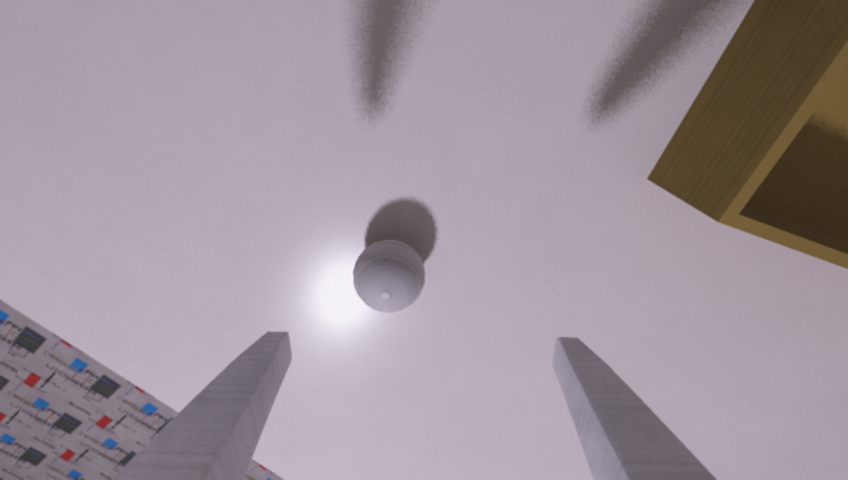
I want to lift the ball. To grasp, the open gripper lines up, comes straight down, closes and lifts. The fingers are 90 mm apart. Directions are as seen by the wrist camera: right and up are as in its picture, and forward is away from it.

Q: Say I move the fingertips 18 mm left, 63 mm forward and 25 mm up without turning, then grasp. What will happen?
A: It's held firmly, and lifts cleanly.
